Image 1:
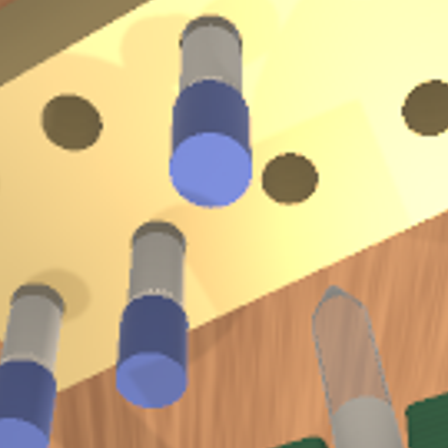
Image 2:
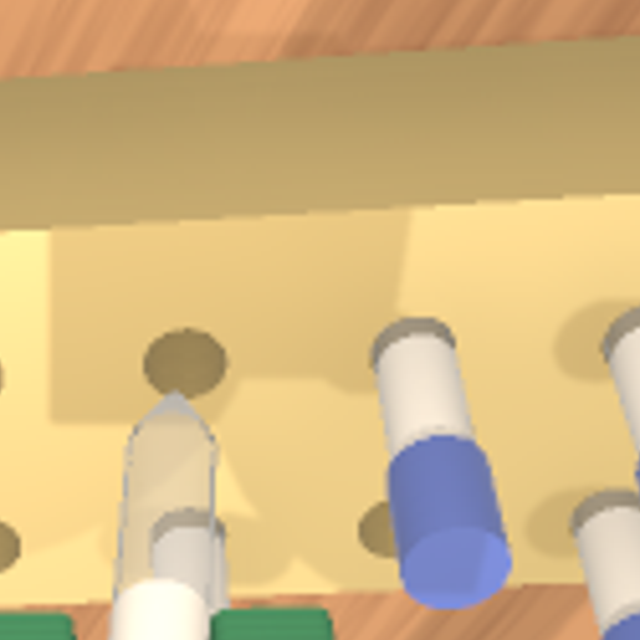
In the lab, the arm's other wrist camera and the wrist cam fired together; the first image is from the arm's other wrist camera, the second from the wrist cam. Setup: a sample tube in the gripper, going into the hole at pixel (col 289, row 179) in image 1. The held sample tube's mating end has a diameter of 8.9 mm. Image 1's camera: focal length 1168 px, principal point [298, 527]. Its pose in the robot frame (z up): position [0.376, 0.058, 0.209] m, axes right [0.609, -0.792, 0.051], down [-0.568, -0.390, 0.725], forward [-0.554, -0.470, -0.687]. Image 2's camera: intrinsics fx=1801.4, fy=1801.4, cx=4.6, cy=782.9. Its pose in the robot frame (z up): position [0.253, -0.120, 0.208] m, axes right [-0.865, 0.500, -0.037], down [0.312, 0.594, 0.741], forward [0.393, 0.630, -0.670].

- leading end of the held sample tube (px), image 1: [333, 291]
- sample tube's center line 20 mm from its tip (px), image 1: [350, 367]
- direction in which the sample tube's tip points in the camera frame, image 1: [-0.11, -0.70, 0.70]
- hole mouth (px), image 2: [185, 364]
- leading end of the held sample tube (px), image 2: [174, 401]
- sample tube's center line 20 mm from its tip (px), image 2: [166, 528]
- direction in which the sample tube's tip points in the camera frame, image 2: [0.10, -0.74, 0.66]
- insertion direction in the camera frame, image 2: [0.04, -0.74, 0.67]
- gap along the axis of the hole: 20.5 mm
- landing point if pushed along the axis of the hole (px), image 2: [169, 289]
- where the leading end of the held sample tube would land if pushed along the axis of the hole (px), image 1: [324, 221]
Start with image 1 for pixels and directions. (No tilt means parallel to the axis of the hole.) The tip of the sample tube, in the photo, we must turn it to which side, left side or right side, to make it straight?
right
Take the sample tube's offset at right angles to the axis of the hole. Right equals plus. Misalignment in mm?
5.1 mm
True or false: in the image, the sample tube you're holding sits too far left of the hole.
False
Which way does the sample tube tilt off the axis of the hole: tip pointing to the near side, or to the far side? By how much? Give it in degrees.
1° to the far side
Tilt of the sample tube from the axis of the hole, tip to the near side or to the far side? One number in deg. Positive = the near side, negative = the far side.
-1
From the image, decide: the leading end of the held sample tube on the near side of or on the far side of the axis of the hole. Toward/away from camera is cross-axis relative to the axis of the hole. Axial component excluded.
far side
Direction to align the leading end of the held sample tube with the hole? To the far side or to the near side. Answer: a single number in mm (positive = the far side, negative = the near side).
-8.6
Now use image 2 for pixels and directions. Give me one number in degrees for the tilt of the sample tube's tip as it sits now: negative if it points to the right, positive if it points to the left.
-4°
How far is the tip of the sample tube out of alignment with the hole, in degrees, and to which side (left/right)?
4 degrees, right
